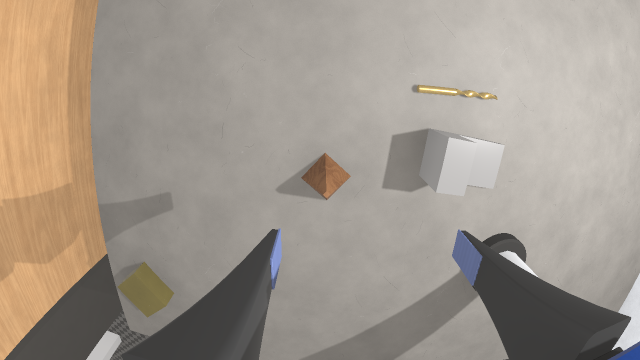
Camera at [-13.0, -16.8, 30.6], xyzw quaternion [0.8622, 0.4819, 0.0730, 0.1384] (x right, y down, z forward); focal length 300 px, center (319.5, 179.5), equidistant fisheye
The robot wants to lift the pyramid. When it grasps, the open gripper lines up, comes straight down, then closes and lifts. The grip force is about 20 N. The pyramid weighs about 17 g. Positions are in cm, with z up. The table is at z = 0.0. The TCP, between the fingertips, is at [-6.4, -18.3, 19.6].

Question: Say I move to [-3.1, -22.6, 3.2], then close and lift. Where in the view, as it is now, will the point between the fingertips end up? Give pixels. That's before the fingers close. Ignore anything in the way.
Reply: [323, 205]

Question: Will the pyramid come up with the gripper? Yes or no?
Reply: No
